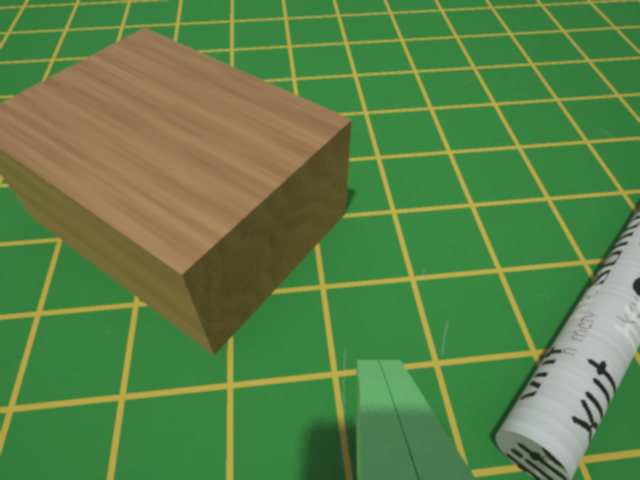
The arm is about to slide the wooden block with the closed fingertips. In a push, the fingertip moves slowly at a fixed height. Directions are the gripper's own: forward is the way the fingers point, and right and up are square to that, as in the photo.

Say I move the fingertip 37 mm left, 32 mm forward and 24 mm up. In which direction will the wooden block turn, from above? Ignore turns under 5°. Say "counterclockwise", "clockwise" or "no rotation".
no rotation

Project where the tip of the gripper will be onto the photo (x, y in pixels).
[236, 250]

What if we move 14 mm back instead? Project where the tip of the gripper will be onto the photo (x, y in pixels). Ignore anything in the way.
[384, 424]

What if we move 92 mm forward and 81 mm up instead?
[353, 59]

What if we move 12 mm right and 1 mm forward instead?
[425, 383]

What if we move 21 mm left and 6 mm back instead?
[283, 403]
